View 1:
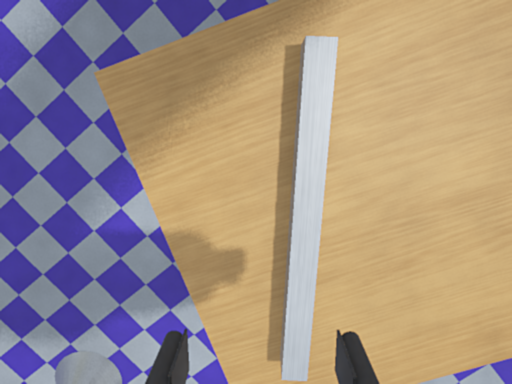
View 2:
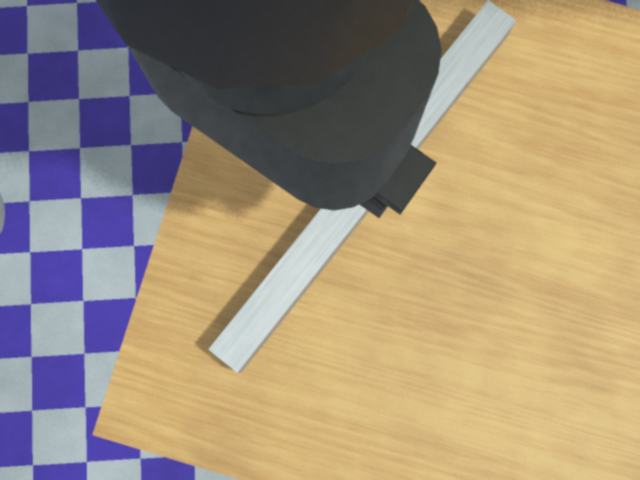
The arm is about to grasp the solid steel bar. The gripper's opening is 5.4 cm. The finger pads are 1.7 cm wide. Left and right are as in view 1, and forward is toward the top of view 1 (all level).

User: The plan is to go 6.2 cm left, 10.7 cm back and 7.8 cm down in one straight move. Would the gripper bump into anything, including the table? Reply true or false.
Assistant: false
